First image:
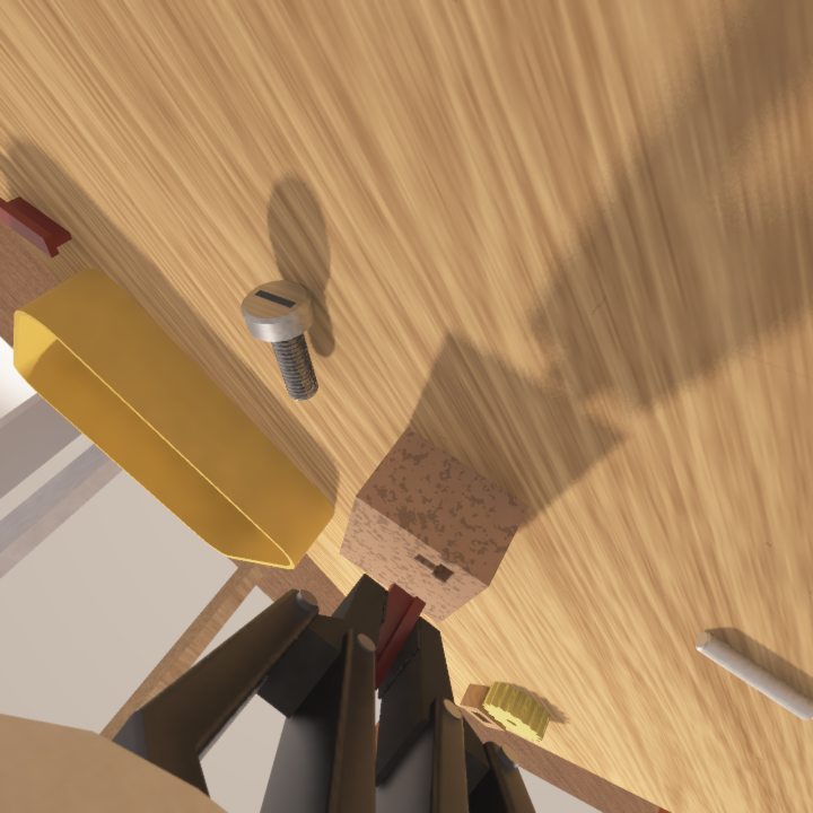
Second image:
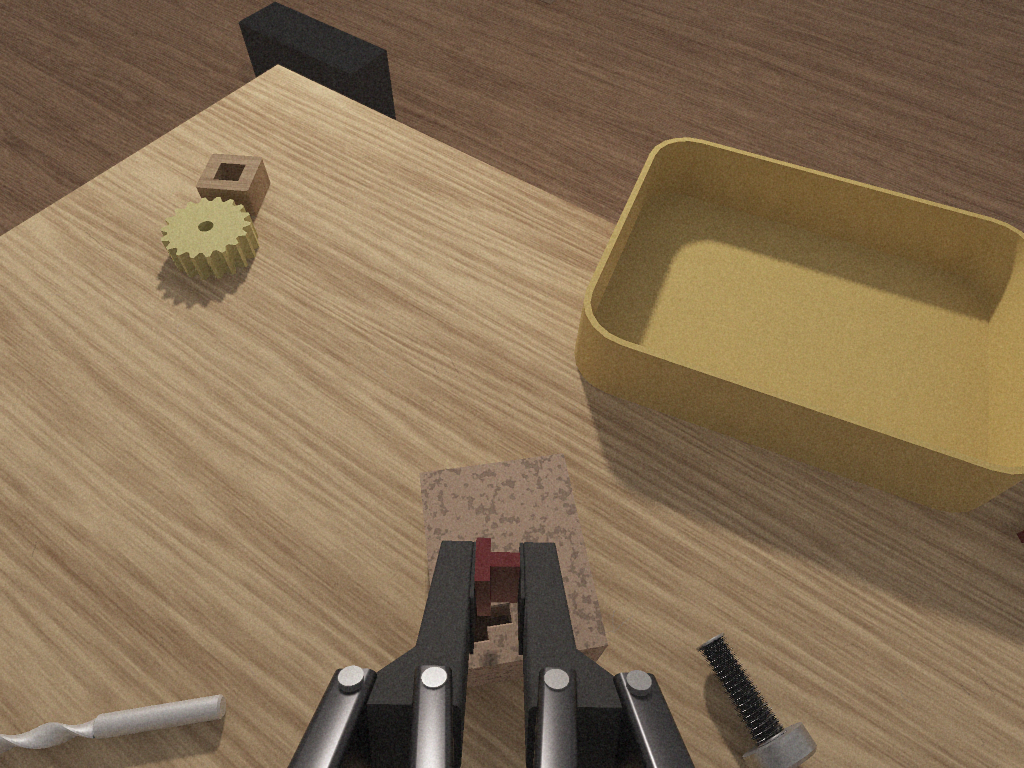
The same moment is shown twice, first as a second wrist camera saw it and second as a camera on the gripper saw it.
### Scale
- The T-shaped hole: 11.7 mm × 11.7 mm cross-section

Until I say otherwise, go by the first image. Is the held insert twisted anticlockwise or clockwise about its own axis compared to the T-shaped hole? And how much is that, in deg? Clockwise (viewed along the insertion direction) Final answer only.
10° clockwise
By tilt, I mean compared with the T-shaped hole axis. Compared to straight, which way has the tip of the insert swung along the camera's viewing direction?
Toward the camera
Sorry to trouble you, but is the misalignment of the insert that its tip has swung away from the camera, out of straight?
No
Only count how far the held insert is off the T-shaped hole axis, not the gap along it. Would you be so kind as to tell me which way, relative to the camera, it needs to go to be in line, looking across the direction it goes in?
Toward the camera
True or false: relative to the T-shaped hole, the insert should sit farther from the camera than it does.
False
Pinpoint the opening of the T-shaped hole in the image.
(433, 567)
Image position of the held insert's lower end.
(406, 593)
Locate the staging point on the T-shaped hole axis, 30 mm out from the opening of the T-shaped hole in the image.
(378, 660)
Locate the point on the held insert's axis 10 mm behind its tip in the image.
(388, 624)
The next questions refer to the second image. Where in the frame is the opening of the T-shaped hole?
(489, 616)
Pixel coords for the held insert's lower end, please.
(497, 596)
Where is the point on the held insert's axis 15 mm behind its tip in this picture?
(497, 575)
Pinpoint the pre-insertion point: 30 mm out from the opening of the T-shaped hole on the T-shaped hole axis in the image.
(489, 584)
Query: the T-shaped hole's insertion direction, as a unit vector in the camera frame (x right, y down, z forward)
[-0.03, 0.55, 0.84]
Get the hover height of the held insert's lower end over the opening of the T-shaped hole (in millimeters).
10.3
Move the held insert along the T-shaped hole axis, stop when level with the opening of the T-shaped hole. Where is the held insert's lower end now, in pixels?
(497, 606)
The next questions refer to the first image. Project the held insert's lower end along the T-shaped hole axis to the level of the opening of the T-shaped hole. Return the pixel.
(424, 564)
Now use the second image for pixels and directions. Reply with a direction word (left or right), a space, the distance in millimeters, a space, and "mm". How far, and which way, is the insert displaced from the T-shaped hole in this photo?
right 2.1 mm
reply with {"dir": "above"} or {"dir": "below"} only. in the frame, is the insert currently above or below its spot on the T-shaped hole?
{"dir": "above"}
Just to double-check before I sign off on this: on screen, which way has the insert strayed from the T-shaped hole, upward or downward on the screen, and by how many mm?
Upward, 2.8 mm
